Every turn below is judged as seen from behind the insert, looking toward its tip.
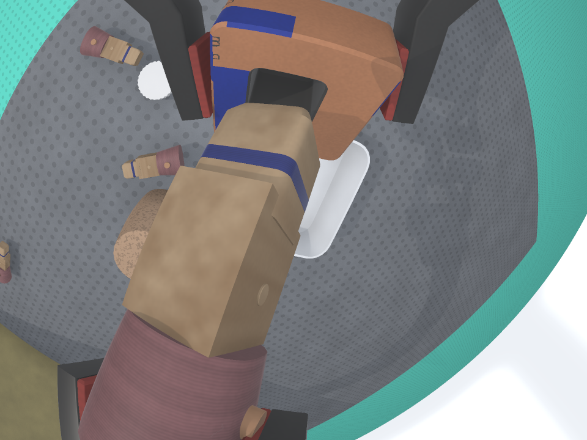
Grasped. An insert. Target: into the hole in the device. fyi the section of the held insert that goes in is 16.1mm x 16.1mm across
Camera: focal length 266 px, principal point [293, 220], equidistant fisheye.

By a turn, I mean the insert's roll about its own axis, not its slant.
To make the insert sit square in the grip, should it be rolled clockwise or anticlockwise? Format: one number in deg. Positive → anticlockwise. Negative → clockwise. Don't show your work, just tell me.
-6
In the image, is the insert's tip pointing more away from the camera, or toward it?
away
